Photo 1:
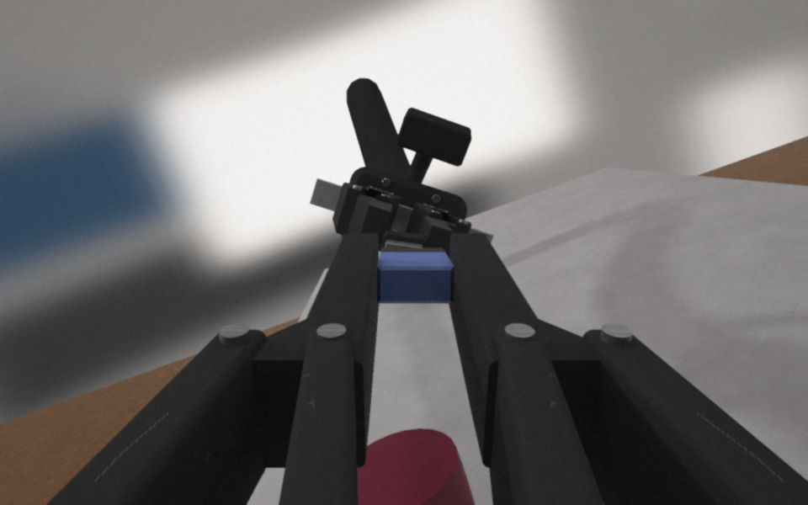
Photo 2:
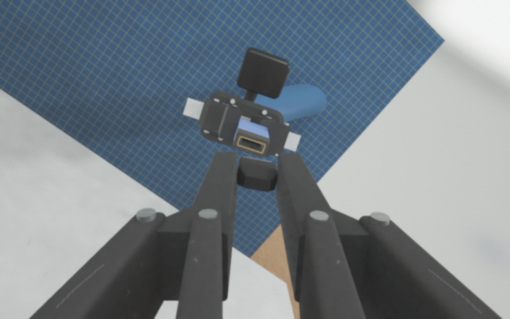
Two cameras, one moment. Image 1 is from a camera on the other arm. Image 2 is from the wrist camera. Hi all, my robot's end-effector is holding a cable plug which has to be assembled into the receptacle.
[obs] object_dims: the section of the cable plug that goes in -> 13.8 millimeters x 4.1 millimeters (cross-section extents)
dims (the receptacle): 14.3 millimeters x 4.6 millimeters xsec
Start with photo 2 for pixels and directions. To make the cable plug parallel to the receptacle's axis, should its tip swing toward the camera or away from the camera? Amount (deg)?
toward, 1°
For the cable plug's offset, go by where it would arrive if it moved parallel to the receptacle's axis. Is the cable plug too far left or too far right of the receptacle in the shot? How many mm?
Right, 2 mm
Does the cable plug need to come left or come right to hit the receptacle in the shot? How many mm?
Left, 2 mm
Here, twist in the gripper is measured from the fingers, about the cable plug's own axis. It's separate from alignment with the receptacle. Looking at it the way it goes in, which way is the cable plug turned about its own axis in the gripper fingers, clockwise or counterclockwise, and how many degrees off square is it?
10° clockwise
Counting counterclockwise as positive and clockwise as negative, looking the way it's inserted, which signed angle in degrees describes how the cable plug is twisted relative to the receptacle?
8°
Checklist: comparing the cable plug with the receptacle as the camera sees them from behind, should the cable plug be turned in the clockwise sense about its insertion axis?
Yes
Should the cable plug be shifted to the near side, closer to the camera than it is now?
Yes
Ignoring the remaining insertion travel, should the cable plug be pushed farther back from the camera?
No.
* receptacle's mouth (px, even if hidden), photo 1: x=411, y=262
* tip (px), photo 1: x=403, y=250
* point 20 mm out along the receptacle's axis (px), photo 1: x=410, y=253
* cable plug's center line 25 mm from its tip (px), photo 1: x=403, y=241
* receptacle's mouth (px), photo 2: x=251, y=144
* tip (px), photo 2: x=256, y=162
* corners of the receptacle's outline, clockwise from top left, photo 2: x=240, y=137, x=264, y=145, x=261, y=152, x=238, y=144
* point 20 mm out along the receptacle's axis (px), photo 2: x=251, y=156
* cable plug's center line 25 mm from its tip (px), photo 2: x=257, y=181
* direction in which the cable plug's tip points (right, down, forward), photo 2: [0.00, -0.31, 0.95]
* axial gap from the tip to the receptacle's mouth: 28 mm
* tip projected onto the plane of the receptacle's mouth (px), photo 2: x=255, y=146
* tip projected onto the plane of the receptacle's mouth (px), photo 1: x=404, y=262
